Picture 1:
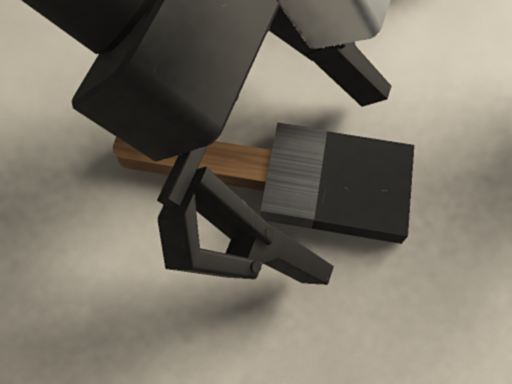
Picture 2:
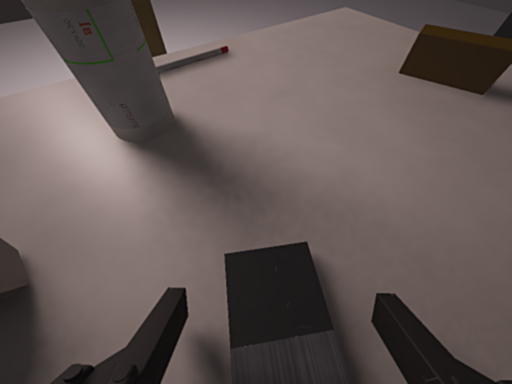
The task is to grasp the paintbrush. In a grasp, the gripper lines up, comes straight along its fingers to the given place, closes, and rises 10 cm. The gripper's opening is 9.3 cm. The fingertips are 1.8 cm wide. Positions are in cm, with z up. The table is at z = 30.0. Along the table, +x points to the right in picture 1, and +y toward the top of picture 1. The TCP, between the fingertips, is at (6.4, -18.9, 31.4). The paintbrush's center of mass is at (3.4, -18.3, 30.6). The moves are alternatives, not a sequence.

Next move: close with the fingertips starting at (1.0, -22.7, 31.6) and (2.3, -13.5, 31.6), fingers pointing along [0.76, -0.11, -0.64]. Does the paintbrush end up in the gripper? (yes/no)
yes

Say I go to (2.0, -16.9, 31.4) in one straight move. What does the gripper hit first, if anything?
Nothing

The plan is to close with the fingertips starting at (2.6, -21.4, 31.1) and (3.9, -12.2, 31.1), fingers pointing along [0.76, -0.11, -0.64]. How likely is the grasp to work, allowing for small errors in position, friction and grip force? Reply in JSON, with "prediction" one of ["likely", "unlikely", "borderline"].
{"prediction": "likely"}

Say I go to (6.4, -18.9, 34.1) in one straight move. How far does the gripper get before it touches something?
All the way

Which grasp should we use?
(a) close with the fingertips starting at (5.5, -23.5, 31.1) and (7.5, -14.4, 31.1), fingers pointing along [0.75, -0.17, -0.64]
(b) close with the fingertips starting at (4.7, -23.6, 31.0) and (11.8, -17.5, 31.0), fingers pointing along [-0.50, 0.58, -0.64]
(a)

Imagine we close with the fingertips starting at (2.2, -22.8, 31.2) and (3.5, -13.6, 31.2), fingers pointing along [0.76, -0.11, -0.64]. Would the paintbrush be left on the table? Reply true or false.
false

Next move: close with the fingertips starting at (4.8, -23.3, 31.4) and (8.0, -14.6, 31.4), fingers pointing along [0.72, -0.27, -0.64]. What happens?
It's held firmly, and lifts cleanly.

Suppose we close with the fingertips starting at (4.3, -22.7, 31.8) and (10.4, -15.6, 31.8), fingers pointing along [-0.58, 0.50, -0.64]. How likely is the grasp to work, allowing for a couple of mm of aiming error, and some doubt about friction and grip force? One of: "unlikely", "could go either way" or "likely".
could go either way

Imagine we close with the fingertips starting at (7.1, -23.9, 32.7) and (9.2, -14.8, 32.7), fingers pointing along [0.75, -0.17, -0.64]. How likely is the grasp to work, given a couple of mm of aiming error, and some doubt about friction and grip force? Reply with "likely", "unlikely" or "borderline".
unlikely

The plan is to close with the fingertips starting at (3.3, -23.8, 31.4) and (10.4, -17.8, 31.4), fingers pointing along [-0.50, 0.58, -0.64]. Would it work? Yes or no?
No

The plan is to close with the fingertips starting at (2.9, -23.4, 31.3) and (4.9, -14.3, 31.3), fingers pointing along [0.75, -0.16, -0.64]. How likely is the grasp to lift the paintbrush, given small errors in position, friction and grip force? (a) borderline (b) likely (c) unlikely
b
